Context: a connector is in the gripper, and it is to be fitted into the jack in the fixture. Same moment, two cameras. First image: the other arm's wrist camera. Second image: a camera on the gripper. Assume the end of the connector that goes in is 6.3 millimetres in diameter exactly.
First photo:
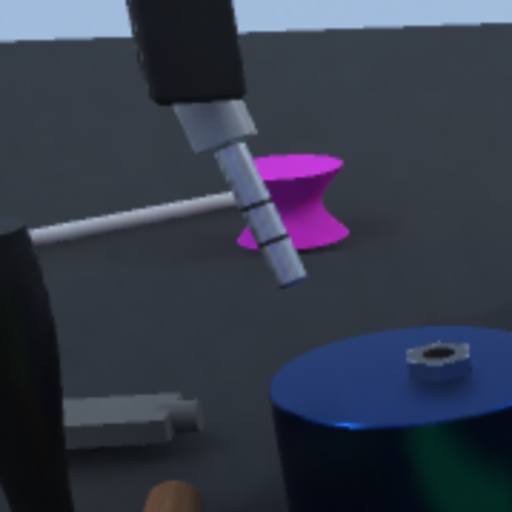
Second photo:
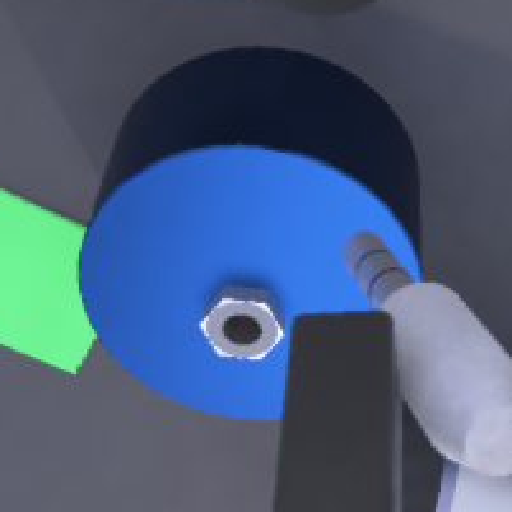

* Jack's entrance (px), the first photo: (438, 353)
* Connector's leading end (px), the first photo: (294, 285)
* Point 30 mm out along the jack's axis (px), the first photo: (421, 206)
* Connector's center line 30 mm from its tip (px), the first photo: (226, 143)
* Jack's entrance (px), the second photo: (241, 329)
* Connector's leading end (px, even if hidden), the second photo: (361, 249)
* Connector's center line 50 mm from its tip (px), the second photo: (471, 399)
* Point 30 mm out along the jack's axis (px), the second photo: (222, 460)
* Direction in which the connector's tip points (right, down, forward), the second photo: [-0.22, -0.38, 0.90]
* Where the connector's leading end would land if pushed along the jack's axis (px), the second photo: (363, 205)
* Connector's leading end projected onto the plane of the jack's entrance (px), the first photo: (302, 338)

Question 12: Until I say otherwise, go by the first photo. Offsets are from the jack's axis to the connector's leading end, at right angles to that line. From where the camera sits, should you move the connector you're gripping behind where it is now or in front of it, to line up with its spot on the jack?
In front

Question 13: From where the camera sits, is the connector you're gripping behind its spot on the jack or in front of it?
Behind

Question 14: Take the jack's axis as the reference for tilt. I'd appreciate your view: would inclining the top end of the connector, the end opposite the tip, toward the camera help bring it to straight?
Yes

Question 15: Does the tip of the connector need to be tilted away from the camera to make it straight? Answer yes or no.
yes

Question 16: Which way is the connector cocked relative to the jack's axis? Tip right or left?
Right

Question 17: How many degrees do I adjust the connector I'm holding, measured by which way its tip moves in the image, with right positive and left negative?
-17°

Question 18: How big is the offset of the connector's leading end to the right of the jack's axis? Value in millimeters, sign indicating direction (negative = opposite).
-26.0

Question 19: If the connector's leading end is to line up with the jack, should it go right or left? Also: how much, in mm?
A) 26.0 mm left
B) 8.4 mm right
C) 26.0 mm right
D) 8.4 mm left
C

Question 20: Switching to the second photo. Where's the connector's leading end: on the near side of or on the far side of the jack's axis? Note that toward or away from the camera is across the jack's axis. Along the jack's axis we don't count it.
Near side

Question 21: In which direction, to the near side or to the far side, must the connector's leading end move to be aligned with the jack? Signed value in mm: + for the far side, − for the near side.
26.8

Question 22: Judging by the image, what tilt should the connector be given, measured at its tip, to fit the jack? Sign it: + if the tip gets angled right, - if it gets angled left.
13°

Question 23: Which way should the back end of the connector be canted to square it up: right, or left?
It should be canted left.
